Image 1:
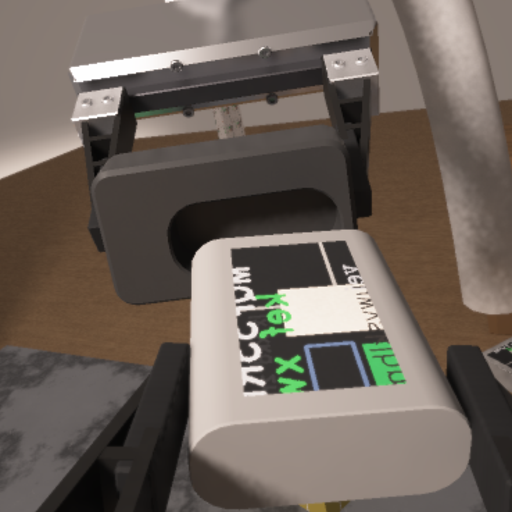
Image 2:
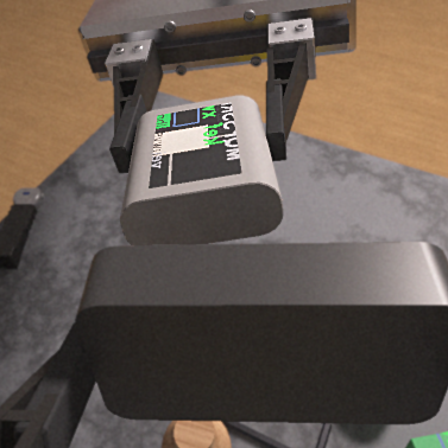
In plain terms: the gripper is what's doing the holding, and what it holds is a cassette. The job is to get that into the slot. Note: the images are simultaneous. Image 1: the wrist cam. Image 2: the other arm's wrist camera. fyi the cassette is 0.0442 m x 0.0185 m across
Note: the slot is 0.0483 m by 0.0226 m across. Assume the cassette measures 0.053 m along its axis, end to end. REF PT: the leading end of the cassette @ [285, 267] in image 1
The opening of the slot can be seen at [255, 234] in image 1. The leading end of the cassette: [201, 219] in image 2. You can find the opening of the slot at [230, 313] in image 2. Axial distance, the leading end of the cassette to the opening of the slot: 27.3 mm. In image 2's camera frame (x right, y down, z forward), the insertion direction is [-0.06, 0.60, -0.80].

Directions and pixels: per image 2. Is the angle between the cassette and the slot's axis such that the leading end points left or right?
right

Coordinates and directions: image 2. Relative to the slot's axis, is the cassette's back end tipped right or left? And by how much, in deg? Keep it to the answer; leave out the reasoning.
4° left

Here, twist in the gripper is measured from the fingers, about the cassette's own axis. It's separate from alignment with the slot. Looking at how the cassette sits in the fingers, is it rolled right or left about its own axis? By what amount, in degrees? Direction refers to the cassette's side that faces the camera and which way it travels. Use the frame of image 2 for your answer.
1° left

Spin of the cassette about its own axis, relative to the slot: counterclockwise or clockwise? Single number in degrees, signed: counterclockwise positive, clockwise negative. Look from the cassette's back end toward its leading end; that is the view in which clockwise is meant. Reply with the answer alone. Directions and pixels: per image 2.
-6

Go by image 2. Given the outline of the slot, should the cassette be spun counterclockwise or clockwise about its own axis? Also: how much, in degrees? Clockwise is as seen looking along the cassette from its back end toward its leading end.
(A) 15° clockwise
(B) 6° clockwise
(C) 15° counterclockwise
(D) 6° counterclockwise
D

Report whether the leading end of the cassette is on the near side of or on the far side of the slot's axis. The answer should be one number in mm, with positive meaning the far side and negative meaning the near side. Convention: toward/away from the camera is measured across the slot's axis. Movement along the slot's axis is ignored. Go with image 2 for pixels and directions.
-2.9

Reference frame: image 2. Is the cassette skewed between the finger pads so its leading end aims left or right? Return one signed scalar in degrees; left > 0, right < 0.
-8

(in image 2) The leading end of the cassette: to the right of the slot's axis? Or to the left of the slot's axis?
left

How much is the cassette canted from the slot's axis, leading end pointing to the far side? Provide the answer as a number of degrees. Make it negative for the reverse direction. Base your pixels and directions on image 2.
-6

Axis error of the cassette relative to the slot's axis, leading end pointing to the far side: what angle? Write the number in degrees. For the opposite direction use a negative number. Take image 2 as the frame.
-6
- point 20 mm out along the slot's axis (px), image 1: [255, 269]
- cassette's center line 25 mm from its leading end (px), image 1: [302, 338]
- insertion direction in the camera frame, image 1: [0.04, -0.29, 0.96]
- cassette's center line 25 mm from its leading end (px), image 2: [200, 168]
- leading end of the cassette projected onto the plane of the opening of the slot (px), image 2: [195, 303]
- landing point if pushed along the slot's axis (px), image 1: [281, 219]

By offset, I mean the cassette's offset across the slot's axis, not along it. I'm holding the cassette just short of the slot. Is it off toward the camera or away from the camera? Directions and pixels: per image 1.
It's off toward the camera.

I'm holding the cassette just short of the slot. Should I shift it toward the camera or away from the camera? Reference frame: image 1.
I should shift it away from the camera.
